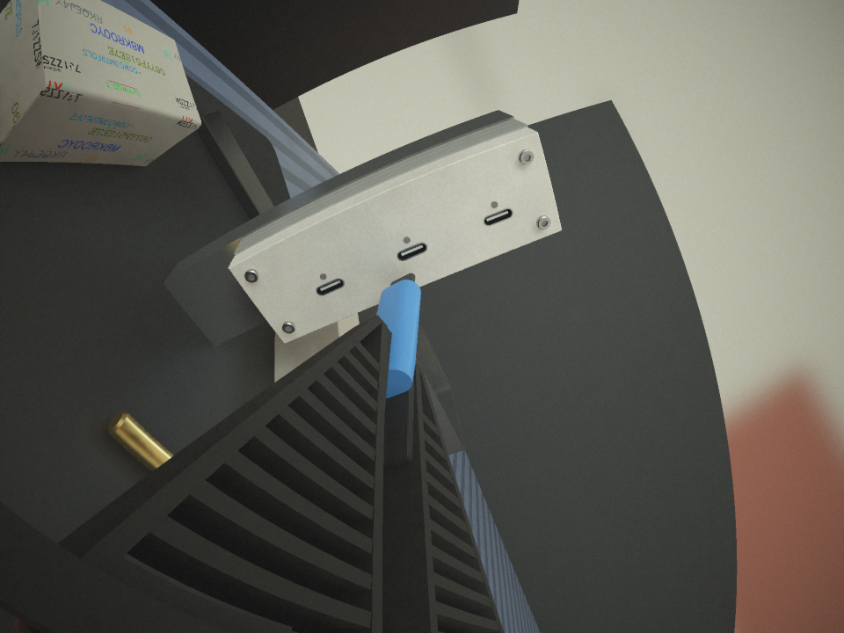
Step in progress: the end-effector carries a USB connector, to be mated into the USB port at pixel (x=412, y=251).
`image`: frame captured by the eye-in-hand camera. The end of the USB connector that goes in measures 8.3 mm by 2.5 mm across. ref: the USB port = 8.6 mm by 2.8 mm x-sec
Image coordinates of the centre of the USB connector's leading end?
[402, 280]

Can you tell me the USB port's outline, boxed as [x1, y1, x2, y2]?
[398, 243, 426, 259]

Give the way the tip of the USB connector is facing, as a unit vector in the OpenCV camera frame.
[0.04, -0.60, 0.80]

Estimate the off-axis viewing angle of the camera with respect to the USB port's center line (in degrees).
27.4°

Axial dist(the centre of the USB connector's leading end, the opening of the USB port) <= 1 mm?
yes

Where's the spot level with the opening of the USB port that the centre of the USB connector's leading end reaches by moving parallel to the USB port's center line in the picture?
[402, 279]

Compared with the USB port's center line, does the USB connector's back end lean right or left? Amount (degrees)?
left, 10.1°

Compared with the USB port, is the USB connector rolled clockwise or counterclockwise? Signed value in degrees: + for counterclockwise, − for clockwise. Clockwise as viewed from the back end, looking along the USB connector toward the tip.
9.3

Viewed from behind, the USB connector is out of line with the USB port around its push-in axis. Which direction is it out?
Counterclockwise

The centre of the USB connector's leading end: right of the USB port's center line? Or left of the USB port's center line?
left

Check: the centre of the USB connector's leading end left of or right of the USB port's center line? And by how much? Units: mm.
left, 4.4 mm

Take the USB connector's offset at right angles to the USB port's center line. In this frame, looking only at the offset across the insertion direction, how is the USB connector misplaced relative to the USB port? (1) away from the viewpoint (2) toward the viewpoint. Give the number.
1

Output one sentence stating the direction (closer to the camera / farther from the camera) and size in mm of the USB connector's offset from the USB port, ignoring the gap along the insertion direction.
The USB connector is 8.3 mm farther from the camera.
